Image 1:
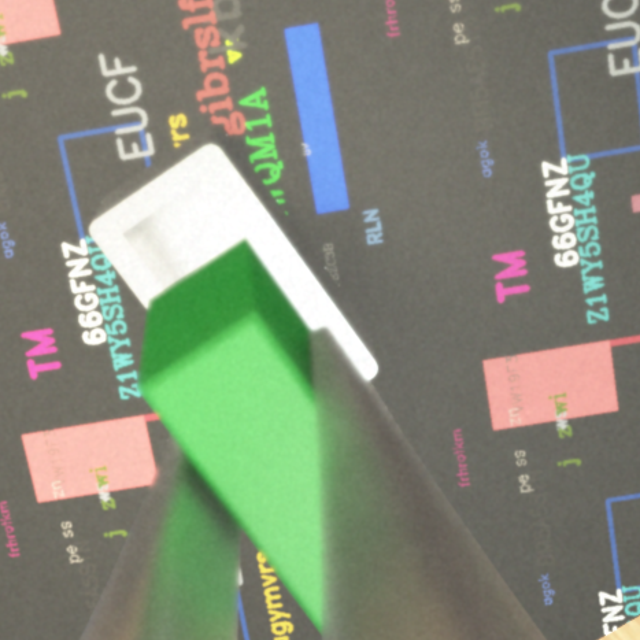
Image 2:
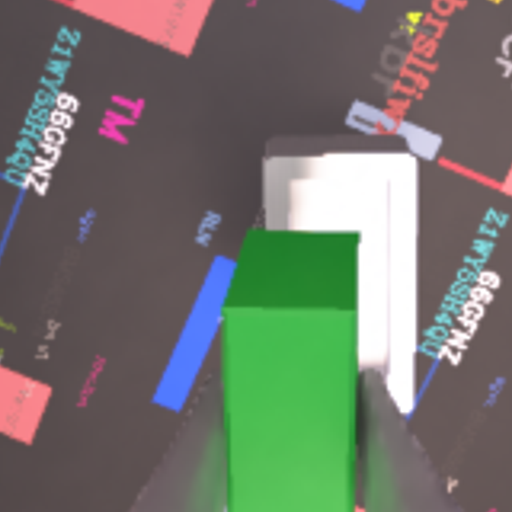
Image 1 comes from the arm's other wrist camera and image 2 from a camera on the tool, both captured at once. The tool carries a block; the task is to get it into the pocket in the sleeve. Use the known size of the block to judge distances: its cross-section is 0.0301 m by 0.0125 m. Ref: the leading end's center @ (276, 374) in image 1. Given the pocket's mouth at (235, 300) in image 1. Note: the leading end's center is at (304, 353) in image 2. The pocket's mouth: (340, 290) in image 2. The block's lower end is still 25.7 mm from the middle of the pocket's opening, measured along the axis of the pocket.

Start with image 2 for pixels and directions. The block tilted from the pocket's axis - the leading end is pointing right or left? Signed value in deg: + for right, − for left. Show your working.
Leading end at (304, 353)
20 mm back along its center line: (292, 432)
If it were straight, that would be at (306, 433)
The difference has a component of 13.4 px left
At about 10.04 px/mm, that's 13.4 / 10.04 = 1.3 mm
Its back end leans asin(1.3 / 20) = 4° that way, so its leading end points right
So: +4
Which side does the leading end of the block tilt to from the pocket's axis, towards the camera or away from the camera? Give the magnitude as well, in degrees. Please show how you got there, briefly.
If it were straight, the block would be seen about 24° from end-on
It's seen about 24° from end-on
Its back end leans 24 - 24 = 0°
So: 0°
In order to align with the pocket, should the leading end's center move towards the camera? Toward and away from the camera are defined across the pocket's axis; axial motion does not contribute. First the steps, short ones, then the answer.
Image 2: leading end at (304, 353), pocket at (340, 290)
Image 1: leading end at (276, 374), pocket at (235, 300)
Let g be the gap along the axis, d the offset away from image 2's camera, and s the offset to the right in image 2
s ≈ -5.0 mm
In image 2 it looks 6.8 mm out along the axis: 0.35 g + 0.93 d + 0.04 s = 6.8
In image 1 it looks 7.6 mm out along the axis: 0.36 g - 0.68 d + 0.63 s = 7.6
Solving: g = 25.8 mm, d = -2.2 mm
So: No
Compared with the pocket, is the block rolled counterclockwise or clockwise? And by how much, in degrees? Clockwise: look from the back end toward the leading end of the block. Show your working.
Across its leading end, its midline runs from (255, 352) to (353, 354)
Matched to the pocket, that would run from (255, 352) to (353, 353)
So it's rolled about 1° clockwise
So: Clockwise, 1°
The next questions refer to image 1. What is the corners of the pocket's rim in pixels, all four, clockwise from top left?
(121, 233), (207, 175), (346, 365), (261, 419)
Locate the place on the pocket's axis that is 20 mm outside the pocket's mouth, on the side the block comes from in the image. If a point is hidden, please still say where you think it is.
(229, 364)
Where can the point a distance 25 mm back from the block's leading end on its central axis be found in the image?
(291, 481)
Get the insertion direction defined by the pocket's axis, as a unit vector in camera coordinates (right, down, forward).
[0.01, -0.24, 0.97]
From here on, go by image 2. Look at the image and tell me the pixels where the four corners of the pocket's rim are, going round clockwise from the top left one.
(289, 180), (390, 179), (389, 393), (293, 395)
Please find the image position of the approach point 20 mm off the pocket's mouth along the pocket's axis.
(347, 349)
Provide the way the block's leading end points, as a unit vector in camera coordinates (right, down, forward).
[0.07, -0.25, 0.97]
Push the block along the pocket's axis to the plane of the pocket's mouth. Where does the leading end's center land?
(303, 277)
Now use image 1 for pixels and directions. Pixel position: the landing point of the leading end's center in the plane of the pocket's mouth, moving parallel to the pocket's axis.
(276, 291)
